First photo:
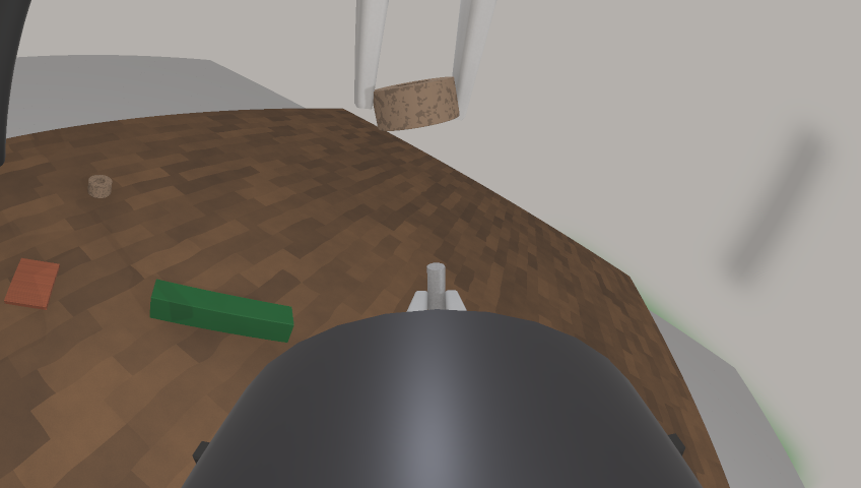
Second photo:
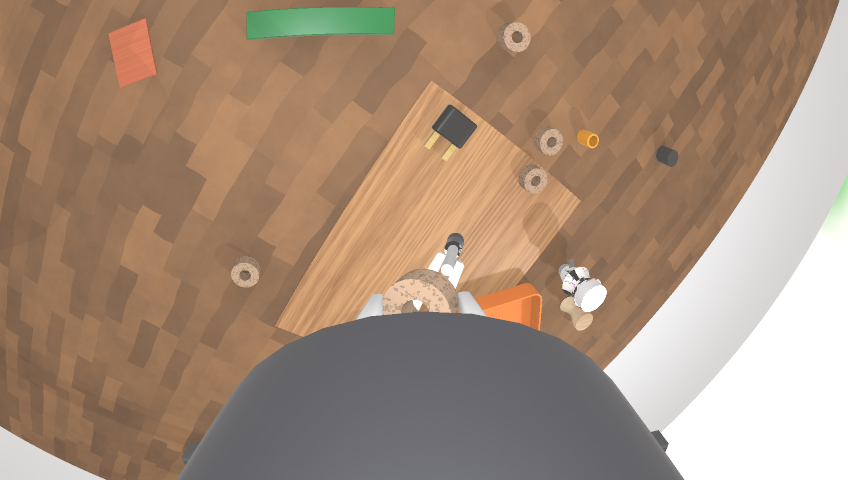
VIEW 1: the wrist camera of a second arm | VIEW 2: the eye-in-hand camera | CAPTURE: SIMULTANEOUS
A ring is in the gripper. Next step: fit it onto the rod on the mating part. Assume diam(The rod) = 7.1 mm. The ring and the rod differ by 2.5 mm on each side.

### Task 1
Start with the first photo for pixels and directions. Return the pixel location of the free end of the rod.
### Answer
(436, 266)
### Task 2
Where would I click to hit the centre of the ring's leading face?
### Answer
(418, 121)
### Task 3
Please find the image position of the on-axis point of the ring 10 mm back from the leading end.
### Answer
(414, 94)
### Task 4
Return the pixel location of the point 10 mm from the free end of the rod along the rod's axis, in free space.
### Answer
(435, 242)
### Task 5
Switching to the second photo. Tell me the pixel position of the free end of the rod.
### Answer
(446, 270)
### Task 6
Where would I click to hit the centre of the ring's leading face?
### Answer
(426, 300)
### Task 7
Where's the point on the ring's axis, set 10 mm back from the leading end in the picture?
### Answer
(418, 310)
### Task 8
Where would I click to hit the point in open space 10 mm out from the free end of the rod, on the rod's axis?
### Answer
(445, 275)
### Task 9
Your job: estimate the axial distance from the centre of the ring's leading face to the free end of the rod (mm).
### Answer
56.0
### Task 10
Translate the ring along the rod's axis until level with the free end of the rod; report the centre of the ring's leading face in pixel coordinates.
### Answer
(439, 264)
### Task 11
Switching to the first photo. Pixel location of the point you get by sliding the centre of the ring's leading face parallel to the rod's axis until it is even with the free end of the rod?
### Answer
(423, 265)
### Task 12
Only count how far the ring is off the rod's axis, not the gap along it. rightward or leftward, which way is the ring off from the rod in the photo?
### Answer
leftward
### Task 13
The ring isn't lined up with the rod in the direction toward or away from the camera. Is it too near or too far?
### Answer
Too far
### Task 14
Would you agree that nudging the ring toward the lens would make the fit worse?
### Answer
No
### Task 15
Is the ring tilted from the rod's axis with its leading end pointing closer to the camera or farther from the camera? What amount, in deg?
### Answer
5 degrees farther
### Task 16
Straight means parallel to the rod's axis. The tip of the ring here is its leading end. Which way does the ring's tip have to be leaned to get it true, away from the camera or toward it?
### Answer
Toward
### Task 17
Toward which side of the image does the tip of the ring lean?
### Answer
Right
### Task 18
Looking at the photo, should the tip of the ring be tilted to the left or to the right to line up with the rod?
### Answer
To the left.
